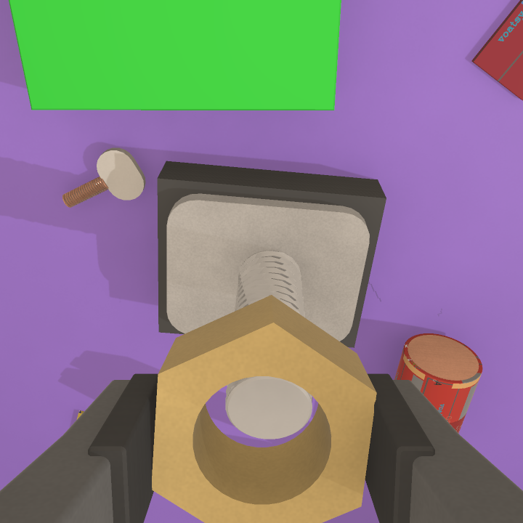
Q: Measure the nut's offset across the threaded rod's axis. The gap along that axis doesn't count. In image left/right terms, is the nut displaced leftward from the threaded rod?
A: Yes

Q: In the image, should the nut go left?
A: No

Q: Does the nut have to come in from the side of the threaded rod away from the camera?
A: No

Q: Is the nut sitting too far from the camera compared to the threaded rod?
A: No

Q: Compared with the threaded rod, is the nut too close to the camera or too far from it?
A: Too close

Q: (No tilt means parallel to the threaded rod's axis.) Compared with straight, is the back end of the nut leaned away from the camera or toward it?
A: Toward the camera

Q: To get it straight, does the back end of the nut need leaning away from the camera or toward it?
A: Away from the camera

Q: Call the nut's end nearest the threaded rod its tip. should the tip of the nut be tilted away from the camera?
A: no
